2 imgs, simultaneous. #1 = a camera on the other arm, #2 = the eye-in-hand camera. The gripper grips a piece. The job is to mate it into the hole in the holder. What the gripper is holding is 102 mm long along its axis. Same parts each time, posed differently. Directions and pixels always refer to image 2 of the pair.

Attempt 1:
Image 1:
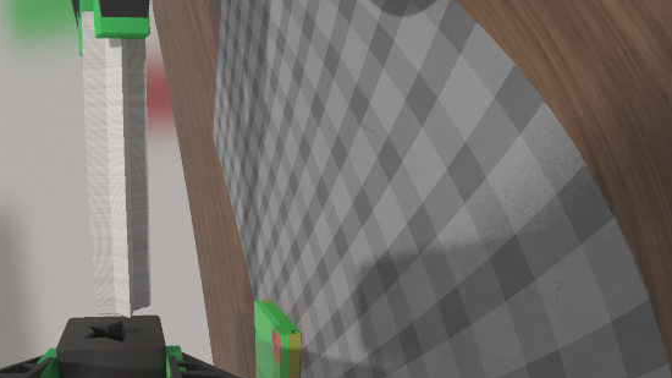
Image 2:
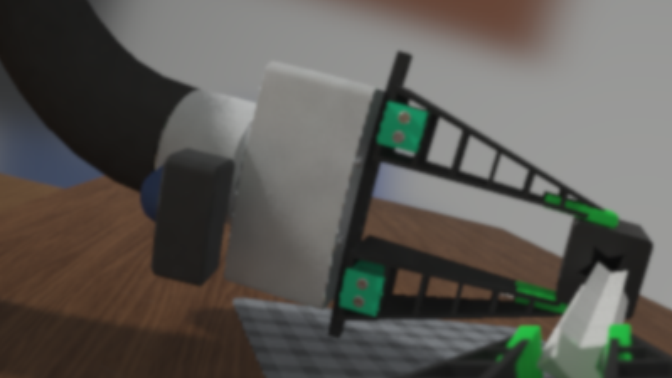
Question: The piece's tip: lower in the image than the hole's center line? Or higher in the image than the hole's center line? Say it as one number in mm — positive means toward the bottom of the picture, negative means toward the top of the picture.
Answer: +4.2

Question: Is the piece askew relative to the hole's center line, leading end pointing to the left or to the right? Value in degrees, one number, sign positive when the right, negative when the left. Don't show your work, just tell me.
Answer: +7.2
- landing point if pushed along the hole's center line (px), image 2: (606, 281)

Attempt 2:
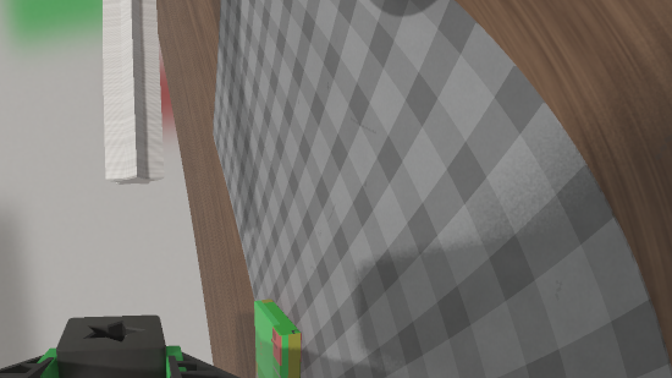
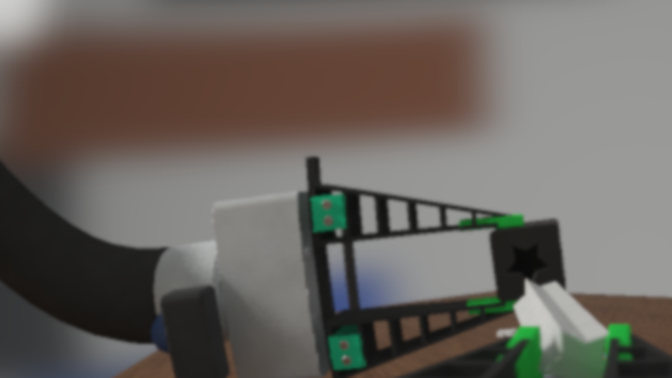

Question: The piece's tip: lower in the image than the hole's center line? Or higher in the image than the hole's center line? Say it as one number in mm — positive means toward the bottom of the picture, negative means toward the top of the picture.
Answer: +9.0

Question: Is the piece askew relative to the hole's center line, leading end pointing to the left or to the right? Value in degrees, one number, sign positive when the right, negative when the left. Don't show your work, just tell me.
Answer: -8.2
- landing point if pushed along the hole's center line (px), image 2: (541, 280)

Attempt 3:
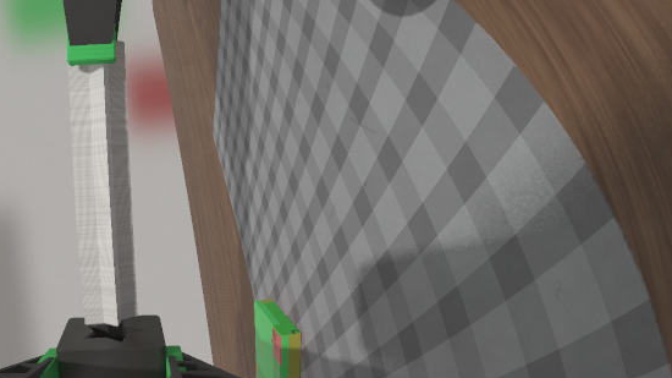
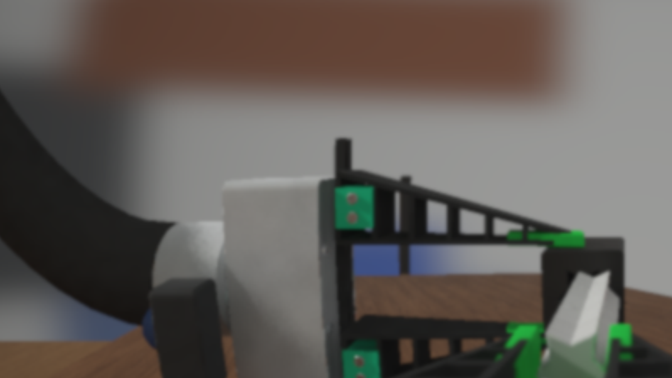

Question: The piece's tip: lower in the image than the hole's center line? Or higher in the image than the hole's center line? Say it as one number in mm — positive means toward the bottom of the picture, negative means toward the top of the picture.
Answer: -1.1

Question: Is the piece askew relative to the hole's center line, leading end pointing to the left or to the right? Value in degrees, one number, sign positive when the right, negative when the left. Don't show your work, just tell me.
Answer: +0.3
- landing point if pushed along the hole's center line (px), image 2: (595, 290)
